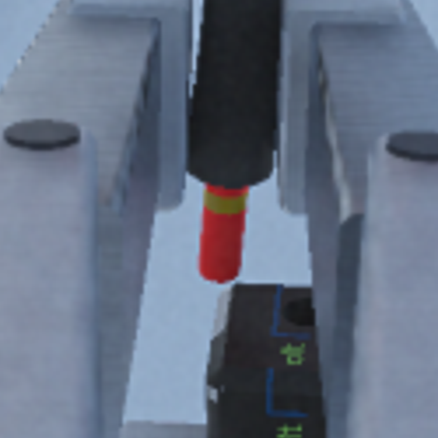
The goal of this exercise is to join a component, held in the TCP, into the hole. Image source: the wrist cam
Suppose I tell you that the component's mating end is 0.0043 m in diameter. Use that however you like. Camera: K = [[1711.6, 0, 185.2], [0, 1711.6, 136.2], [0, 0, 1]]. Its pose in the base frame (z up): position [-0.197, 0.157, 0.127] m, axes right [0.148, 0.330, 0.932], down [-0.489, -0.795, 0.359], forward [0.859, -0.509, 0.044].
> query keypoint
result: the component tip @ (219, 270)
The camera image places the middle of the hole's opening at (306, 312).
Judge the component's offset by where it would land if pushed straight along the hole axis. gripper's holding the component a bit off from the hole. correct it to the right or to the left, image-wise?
to the right
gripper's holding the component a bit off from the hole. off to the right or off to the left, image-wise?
to the left
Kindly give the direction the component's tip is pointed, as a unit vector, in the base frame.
[0.03, -0.96, 0.27]
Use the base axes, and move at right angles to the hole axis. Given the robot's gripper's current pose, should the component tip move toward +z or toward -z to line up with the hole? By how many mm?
8 mm +z
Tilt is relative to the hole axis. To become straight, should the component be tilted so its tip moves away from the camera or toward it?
It should be tilted so its tip moves toward the camera.
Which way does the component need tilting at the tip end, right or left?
Right
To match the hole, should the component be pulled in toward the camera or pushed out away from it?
Pulled in
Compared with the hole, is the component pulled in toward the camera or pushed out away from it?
Pushed out
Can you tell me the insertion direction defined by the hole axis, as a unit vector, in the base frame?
[0.00, -0.93, 0.36]
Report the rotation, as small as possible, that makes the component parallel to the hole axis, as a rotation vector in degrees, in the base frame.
[-5, -1, -2]
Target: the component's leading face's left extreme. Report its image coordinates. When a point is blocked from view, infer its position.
(197, 269)
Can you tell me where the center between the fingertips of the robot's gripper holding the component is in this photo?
(235, 58)
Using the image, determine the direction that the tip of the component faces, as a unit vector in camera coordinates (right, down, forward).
[-0.06, 0.85, 0.53]
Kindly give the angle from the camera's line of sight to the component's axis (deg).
54
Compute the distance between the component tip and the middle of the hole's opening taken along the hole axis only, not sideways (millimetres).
4
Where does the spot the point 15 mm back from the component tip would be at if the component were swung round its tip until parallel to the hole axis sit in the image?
(216, 141)
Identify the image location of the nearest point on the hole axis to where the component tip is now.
(307, 278)
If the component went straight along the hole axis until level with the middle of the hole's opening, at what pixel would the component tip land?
(219, 303)
